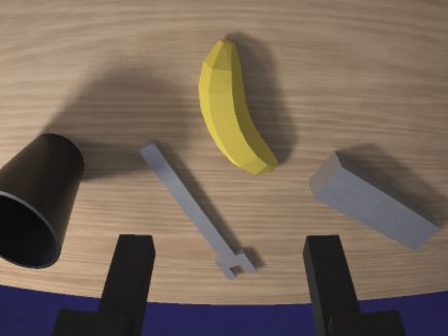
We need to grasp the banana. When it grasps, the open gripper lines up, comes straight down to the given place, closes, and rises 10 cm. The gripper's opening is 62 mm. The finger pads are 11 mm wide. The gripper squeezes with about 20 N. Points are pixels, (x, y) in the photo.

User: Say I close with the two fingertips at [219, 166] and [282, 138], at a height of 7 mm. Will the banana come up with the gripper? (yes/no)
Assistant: yes
